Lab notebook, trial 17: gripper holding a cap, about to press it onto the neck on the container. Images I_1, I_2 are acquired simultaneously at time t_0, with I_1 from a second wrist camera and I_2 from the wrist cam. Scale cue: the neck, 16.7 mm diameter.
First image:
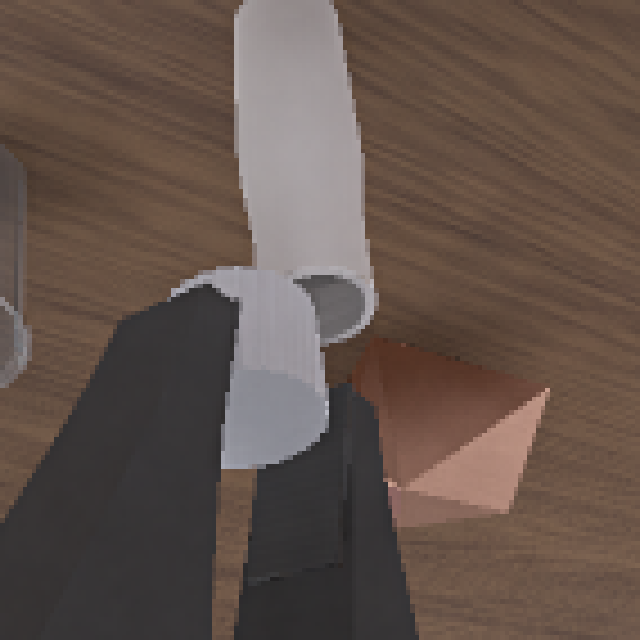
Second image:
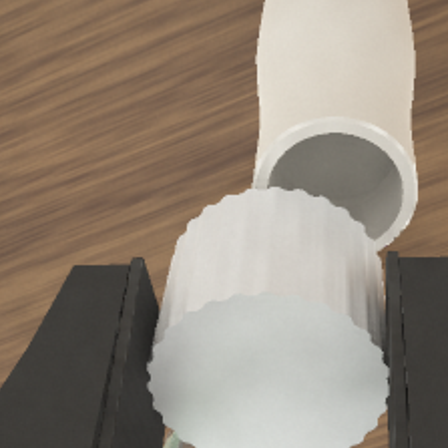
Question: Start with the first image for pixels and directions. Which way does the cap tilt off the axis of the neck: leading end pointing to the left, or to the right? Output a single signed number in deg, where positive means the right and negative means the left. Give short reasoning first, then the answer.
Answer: Leading end at [237, 322]
10 mm back along its center line: [240, 378]
If it were straight, that would be at [240, 378]
The difference has a component of 0.3 px to the right
At about 7.41 px/mm, that's 0.3 / 7.41 = 0.0 mm
Its tail end leans asin(0.0 / 10) = 0° that way
=> 0

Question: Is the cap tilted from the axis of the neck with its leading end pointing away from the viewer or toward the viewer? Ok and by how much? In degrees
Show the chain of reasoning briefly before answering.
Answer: If it were straight, the cap would be seen about 49° from end-on
It's seen about 49° from end-on
Its tail end leans 49 - 49 = 0°
=> 0°

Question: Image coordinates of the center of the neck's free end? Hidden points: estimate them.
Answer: [318, 308]

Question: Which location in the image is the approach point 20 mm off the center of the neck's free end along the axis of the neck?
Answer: [333, 423]

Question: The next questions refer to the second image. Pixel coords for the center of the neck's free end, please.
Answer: [335, 195]

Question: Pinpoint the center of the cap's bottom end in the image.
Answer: [277, 278]

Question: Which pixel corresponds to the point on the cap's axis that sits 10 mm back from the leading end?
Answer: [273, 339]

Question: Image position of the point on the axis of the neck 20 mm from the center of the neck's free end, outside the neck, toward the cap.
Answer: [334, 321]

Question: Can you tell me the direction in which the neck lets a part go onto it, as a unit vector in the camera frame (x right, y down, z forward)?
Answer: [0.00, -0.65, 0.76]

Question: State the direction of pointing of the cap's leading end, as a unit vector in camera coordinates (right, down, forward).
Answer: [-0.01, -0.65, 0.76]

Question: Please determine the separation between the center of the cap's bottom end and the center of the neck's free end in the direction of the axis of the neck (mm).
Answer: 0.8

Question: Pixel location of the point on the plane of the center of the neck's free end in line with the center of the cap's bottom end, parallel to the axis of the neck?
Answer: [278, 274]

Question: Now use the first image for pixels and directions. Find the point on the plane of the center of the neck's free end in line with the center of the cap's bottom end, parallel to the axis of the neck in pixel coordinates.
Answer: [236, 318]
